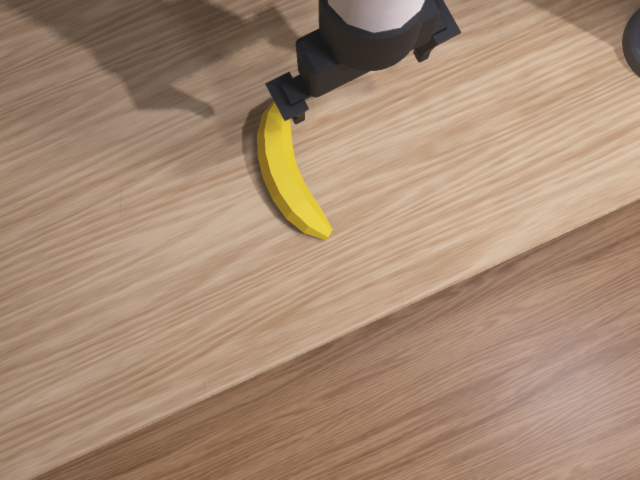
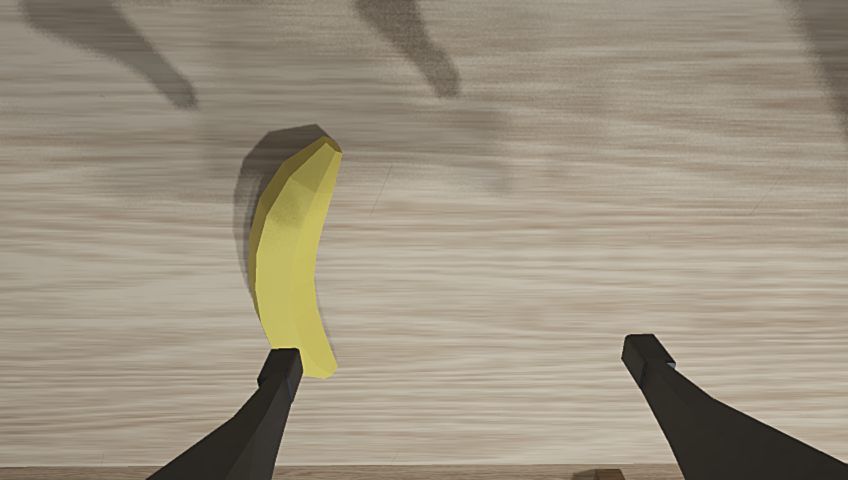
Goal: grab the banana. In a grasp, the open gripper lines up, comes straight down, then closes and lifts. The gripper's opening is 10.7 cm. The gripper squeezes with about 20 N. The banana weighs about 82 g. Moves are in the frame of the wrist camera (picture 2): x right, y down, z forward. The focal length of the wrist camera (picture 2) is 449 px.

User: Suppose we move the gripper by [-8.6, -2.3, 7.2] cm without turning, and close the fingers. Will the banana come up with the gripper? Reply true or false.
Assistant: false
